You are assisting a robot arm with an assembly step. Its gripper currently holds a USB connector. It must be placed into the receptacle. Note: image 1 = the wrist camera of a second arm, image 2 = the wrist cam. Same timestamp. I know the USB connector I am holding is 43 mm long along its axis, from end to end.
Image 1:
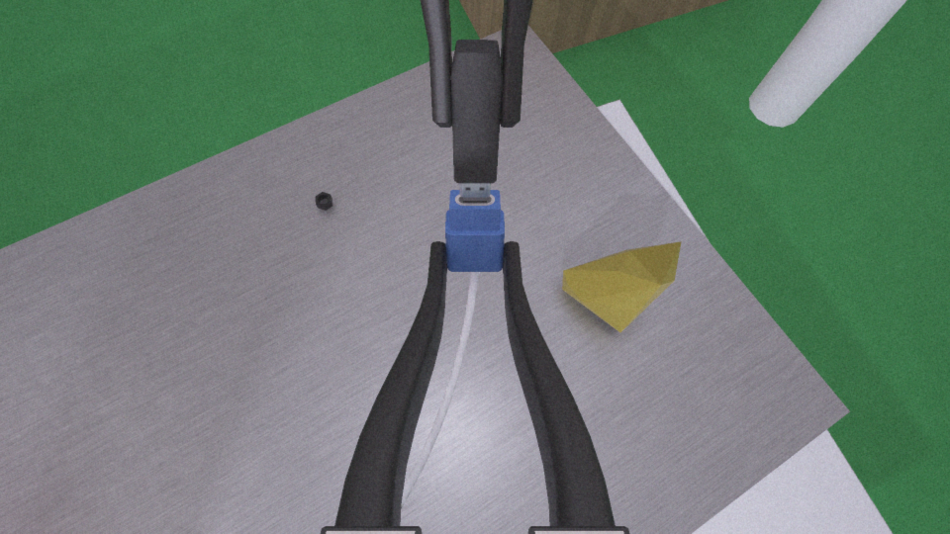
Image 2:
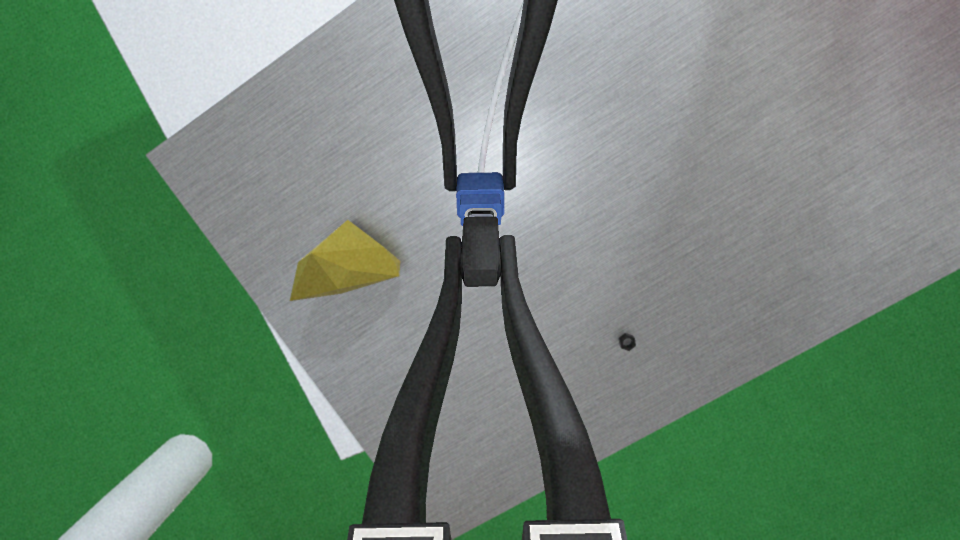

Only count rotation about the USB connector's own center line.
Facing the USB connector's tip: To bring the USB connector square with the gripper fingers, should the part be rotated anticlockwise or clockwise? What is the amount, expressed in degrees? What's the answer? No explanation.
0°
